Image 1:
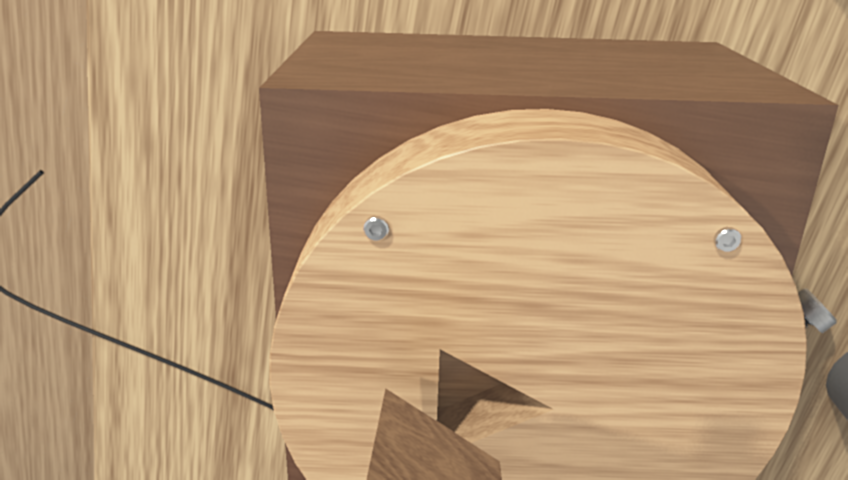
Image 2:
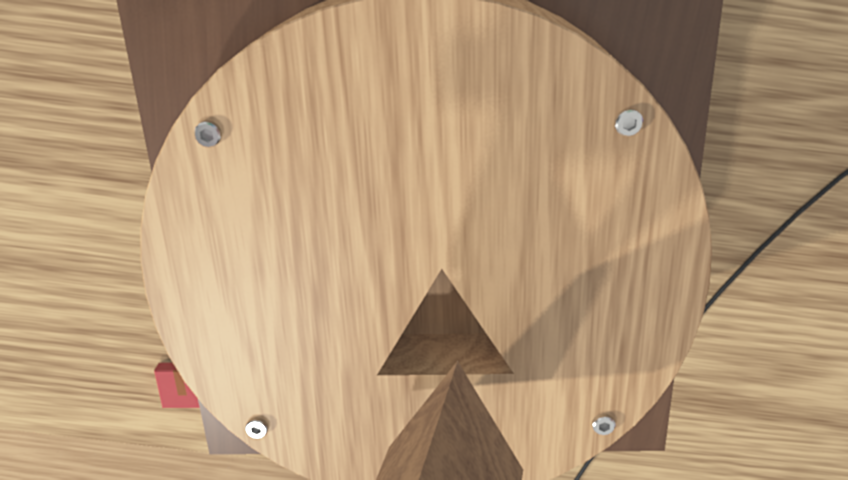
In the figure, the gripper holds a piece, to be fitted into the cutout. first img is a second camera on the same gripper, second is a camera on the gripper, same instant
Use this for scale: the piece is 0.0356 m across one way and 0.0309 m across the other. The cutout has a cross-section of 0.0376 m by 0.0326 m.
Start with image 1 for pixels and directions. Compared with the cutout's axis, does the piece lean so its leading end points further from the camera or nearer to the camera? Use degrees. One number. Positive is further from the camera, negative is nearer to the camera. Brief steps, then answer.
If it were straight, the piece would be seen about 42° from end-on
It's seen about 30° from end-on
Its back end leans 42 - 30 = 12° nearer to the camera, so its leading end points further from the camera
Final answer: 12
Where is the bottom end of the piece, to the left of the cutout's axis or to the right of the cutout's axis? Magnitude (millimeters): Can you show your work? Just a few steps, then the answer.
Leading end at (420, 452), cutout at (476, 406)
Gap along the axis ≈ 15.7 mm
Pushed straight in, it lands at (422, 413)
Its miss has a component of 53.9 px to the left
Scale that way ≈ 3.57 px/mm
Offset = 53.9 / 3.57 = 15.1 mm
Final answer: left, 15.1 mm
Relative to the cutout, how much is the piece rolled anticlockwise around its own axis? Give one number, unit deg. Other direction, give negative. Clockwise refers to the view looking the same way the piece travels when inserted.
-2
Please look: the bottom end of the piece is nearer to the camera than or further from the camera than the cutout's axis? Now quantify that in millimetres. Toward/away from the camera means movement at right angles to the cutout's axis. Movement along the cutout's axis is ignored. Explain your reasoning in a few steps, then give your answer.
Image 1: leading end at (420, 452), cutout at (476, 406)
Image 2: leading end at (456, 424), cutout at (443, 340)
Let g be the gap along the axis, d the offset away from image 1's camera, and s the offset to the right in image 1
s ≈ -15.1 mm
In image 1 it looks 10.8 mm out along the axis: 0.62 g + 0.78 d + 0.05 s = 10.8
In image 2 it looks 3.5 mm across the axis (right is positive): 1.0 d - 0.09 s = 3.5
Solving: g = 15.9 mm, d = 2.1 mm
Final answer: further, 2.1 mm
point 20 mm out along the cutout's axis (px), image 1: (479, 456)
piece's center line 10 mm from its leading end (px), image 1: (419, 473)
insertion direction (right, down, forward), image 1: [0.02, -0.43, 0.90]
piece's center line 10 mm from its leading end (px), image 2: (448, 451)
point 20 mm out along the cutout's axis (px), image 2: (443, 386)
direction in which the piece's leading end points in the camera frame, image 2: [0.23, -0.43, 0.87]
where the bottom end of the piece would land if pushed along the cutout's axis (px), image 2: (456, 387)
